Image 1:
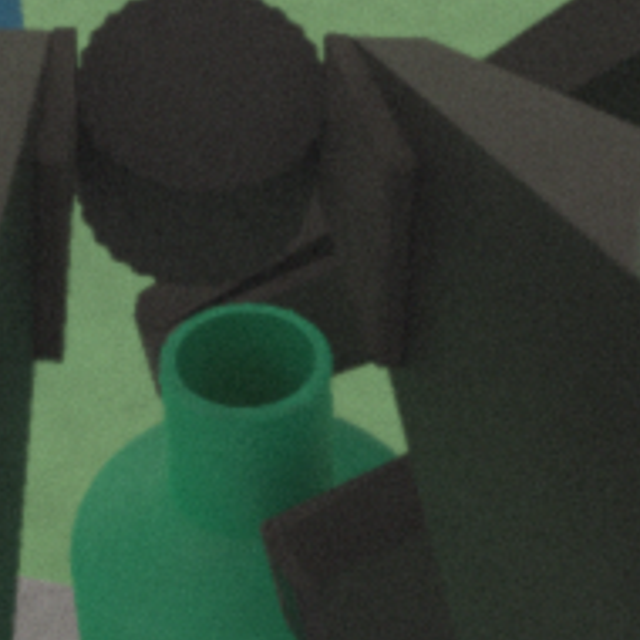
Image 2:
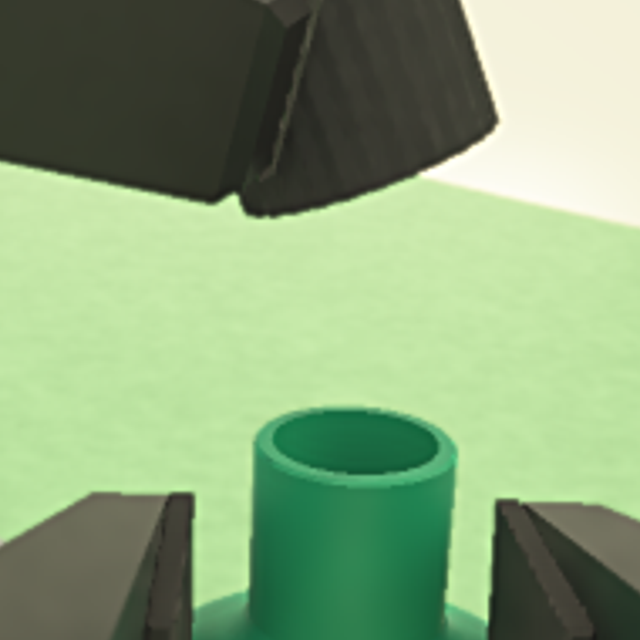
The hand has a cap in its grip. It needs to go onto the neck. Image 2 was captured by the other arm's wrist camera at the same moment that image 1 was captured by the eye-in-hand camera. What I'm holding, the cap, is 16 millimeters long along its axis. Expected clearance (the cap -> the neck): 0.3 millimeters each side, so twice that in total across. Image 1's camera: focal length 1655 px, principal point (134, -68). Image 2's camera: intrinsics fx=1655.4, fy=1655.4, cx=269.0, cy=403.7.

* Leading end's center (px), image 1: (192, 182)
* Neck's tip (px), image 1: (245, 358)
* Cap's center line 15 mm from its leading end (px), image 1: (201, 90)
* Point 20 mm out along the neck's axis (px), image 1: (236, 197)
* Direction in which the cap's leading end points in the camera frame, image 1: [-0.02, 0.66, 0.75]
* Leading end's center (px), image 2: (370, 165)
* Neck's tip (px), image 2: (355, 441)
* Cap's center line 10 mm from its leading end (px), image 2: (329, 50)
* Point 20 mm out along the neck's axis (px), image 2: (368, 213)
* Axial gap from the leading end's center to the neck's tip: 23.0 mm
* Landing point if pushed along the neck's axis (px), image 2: (355, 422)
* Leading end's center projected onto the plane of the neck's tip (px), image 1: (205, 369)
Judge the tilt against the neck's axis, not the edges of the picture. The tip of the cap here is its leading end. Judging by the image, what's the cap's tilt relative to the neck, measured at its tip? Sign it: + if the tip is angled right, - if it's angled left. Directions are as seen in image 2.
22.4°
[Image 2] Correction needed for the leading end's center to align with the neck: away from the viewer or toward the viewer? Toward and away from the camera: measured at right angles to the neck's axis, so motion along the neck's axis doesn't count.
Toward
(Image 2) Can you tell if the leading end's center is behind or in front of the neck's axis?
Behind
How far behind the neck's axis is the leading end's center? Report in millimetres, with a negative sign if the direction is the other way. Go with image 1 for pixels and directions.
-1.4
